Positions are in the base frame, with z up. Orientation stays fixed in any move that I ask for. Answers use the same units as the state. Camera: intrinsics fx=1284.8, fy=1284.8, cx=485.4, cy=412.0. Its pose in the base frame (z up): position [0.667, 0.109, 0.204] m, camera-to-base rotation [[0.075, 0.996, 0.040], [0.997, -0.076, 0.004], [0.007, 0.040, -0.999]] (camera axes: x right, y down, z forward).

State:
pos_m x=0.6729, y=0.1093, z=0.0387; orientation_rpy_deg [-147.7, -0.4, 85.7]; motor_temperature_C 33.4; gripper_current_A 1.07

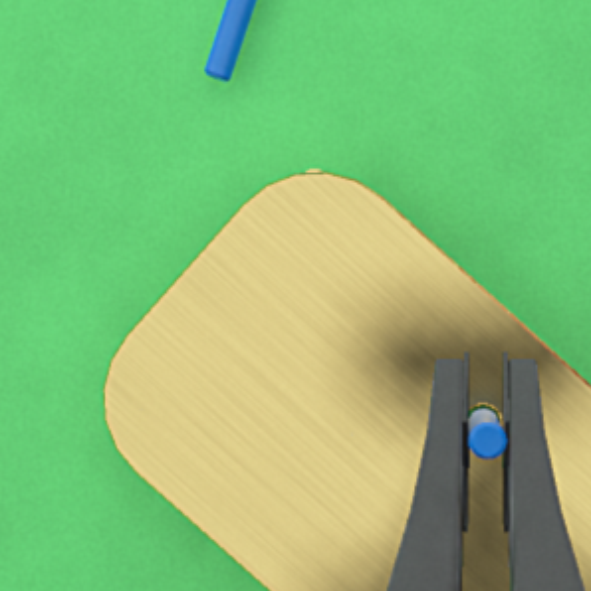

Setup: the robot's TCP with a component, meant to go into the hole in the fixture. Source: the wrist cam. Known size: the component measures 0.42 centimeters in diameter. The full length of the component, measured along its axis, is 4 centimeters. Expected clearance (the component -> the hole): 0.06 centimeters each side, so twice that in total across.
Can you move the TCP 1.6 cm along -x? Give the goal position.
x=0.6569, y=0.1093, z=0.0387
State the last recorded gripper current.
1.07 A
